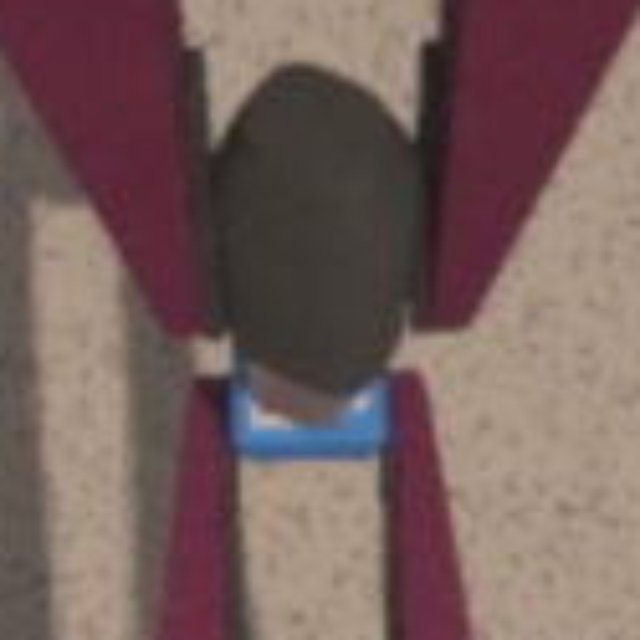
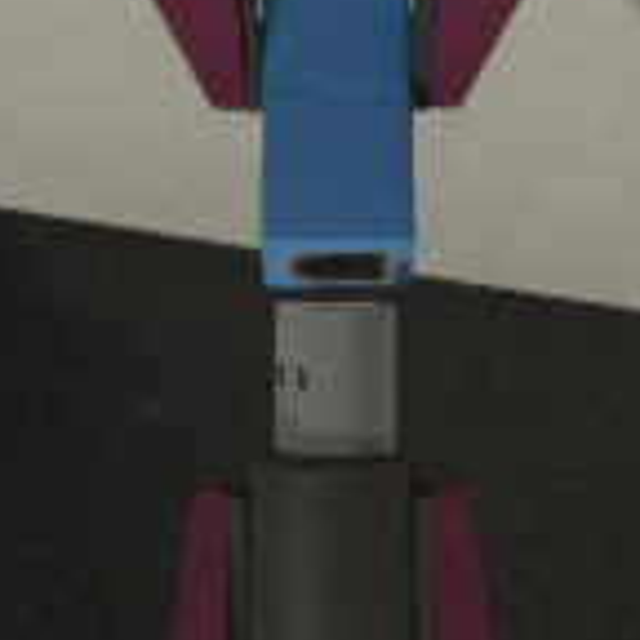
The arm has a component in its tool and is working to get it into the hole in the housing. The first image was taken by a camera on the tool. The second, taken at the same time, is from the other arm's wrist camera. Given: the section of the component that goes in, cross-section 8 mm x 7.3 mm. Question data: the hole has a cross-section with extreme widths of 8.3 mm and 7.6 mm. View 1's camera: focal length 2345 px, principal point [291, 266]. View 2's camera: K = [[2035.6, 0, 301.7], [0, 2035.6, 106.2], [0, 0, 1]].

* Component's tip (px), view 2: [331, 303]
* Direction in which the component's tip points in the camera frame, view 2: [0.00, -1.00, 0.06]
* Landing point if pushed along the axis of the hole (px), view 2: [330, 260]
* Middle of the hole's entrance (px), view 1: [307, 363]
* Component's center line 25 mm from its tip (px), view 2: [331, 617]
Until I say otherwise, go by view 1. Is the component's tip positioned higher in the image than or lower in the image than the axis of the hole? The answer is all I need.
Lower
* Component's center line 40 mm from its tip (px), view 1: [316, 152]
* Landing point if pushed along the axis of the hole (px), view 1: [315, 387]
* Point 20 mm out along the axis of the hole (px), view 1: [307, 335]
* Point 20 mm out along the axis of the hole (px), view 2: [340, 512]
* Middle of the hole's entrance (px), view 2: [338, 267]
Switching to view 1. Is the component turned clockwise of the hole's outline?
Yes.
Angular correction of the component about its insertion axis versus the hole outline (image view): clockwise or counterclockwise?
counterclockwise
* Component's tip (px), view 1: [315, 383]
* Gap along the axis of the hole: 3.6 mm
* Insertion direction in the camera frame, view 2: [0.00, -0.94, 0.34]
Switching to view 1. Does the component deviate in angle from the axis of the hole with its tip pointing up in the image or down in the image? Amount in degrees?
Down, 16°
